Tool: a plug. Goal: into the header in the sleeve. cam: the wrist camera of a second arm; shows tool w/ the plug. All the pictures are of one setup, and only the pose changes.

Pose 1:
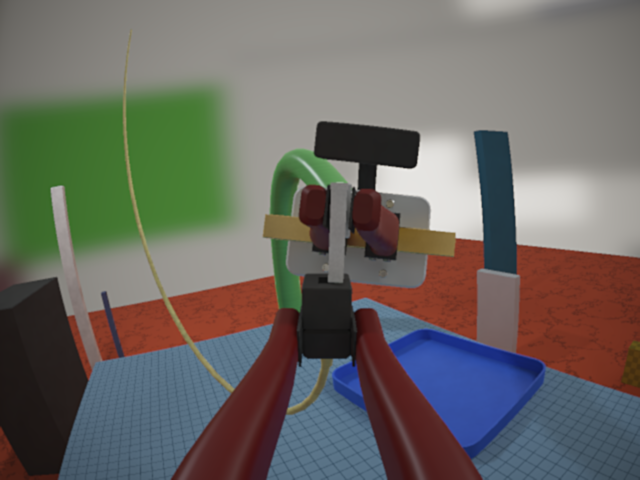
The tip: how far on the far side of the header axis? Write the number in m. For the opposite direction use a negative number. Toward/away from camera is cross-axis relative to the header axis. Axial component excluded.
-0.0010
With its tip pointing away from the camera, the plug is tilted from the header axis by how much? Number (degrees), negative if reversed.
1
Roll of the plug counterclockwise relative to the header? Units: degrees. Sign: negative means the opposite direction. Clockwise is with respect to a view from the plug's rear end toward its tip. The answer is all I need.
-1
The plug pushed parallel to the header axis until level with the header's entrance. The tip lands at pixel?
[335, 281]

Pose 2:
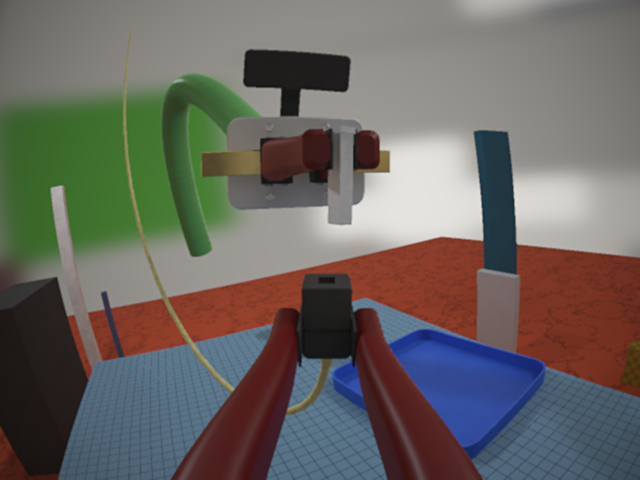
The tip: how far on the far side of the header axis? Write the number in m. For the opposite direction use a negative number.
0.0014
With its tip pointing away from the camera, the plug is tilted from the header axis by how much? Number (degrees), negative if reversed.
-2
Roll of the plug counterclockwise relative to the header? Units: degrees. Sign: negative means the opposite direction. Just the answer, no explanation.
30
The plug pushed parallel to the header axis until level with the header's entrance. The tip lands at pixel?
[339, 279]

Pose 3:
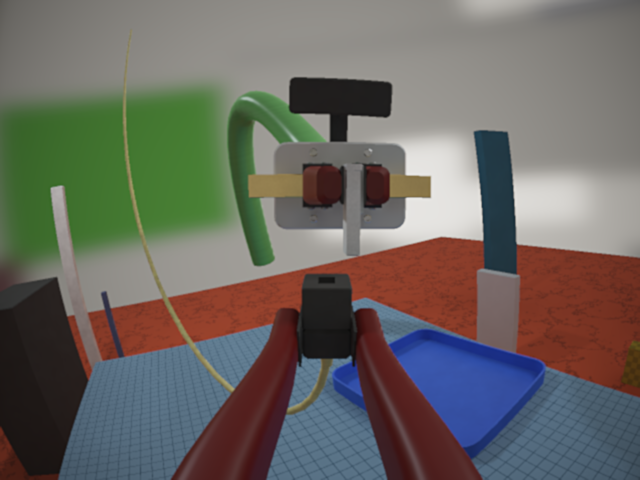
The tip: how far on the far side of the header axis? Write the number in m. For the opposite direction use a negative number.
0.0095
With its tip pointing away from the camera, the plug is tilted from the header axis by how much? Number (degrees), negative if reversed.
0
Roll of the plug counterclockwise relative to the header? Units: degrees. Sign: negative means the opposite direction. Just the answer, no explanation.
6
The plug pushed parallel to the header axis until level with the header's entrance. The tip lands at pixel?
[350, 272]

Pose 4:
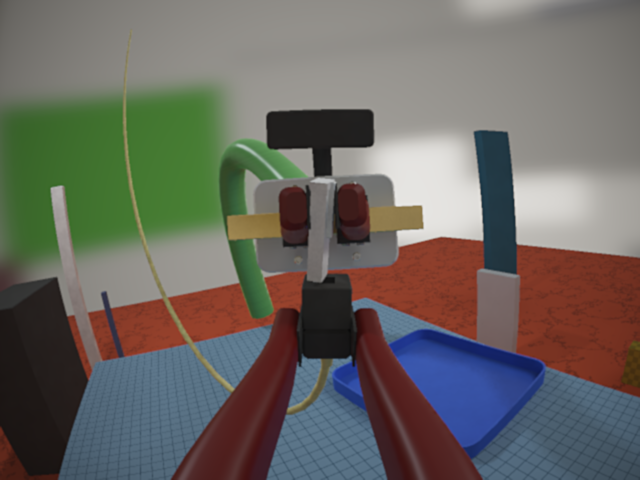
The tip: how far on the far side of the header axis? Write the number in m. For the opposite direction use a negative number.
-0.0022
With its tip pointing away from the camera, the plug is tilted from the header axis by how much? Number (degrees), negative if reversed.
9
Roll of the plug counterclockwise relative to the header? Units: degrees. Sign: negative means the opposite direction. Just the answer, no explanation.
-14
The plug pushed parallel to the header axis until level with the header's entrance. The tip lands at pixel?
[317, 282]

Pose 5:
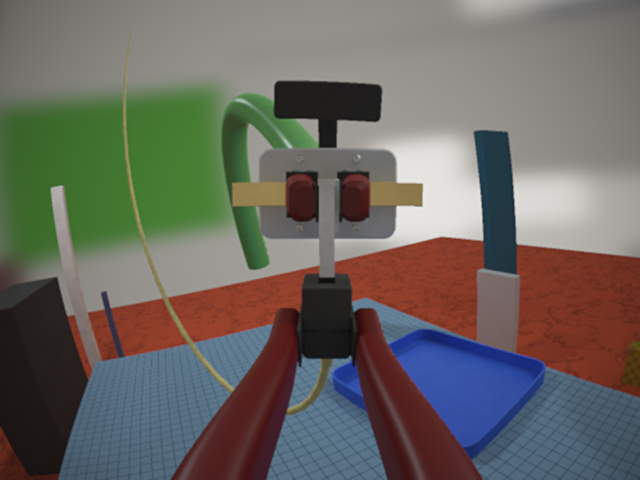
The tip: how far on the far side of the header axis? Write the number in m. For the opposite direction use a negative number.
0.0000
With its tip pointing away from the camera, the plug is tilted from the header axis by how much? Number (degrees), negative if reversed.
0
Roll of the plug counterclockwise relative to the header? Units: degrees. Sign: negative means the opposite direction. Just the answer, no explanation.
0
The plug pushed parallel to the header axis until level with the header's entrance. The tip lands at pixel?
[326, 280]
